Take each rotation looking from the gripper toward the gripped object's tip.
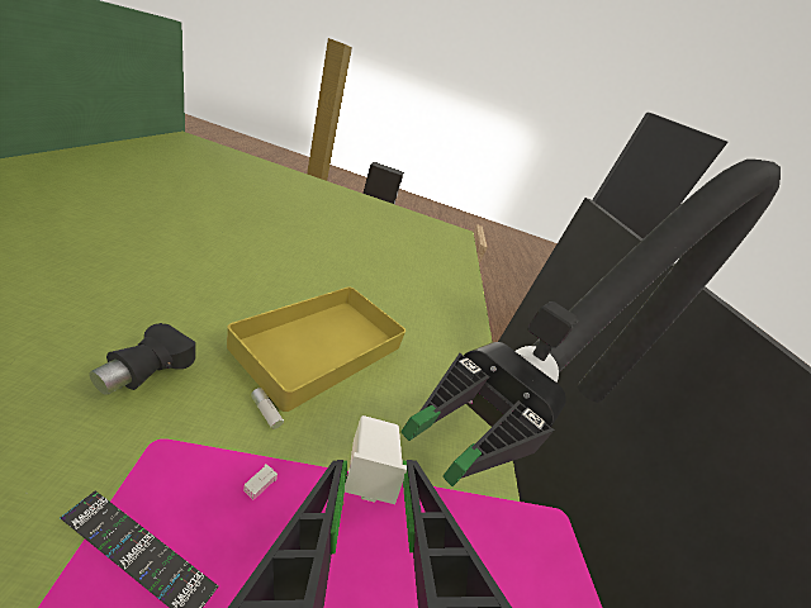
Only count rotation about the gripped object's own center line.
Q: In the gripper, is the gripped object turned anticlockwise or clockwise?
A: clockwise
